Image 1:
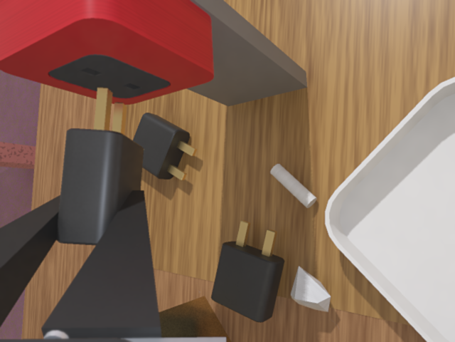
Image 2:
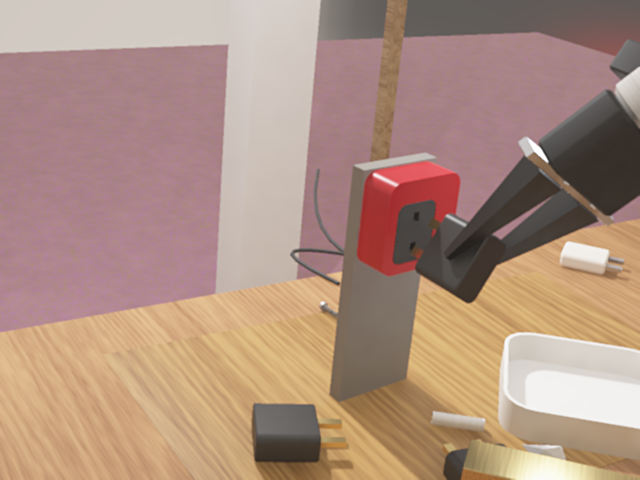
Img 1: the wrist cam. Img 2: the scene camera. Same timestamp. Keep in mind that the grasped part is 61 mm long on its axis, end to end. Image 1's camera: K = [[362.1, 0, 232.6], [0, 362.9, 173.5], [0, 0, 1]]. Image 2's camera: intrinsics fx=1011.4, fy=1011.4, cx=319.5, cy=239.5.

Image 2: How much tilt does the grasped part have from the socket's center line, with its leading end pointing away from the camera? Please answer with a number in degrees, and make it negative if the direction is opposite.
7
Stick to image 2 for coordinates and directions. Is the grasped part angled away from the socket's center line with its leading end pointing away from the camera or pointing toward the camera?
away
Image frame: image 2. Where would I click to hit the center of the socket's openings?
(414, 232)
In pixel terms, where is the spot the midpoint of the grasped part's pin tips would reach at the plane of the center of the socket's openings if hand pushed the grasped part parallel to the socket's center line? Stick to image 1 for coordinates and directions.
(113, 80)
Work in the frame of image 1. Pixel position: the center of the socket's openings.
(112, 80)
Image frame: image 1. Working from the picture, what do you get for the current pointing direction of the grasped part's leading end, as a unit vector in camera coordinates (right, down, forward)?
[0.06, -1.00, 0.08]
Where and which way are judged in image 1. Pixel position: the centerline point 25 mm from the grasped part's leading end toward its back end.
(108, 154)
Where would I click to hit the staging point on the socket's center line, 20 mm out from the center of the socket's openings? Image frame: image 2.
(435, 242)
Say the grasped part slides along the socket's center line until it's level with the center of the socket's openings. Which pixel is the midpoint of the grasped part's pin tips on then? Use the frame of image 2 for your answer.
(414, 232)
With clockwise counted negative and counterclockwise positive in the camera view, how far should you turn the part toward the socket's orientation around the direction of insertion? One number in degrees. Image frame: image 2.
+33°
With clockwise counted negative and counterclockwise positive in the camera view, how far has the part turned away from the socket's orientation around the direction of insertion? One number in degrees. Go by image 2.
-33°
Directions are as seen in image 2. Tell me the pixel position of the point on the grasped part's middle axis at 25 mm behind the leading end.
(445, 249)
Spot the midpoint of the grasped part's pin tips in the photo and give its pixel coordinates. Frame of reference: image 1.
(113, 97)
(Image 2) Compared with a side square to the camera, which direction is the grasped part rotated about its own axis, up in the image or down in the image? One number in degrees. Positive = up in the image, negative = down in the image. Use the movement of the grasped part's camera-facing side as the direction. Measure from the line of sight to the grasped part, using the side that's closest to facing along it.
3
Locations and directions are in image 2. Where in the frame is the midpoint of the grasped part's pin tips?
(422, 236)
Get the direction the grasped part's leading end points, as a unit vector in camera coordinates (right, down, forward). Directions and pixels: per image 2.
[-0.52, -0.34, 0.78]
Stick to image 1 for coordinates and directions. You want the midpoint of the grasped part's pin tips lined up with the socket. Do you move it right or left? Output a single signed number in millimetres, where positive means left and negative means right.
0.2
